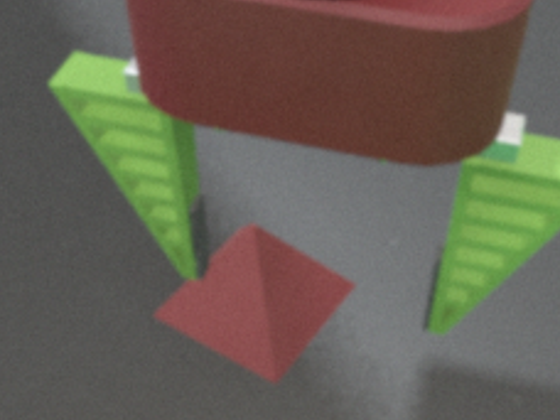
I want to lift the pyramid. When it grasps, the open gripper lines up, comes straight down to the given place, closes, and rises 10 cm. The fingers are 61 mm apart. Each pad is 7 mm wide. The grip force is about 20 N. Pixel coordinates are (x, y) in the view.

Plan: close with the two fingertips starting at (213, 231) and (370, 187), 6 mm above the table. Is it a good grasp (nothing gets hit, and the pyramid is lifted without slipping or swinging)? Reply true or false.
false
